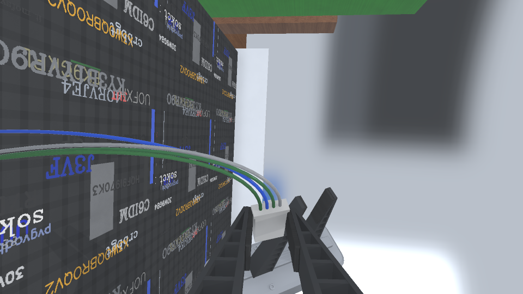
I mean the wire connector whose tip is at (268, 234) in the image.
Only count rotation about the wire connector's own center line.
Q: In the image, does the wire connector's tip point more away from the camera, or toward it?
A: Away
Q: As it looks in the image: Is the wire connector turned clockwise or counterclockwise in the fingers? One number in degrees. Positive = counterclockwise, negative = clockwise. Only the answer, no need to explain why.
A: 15
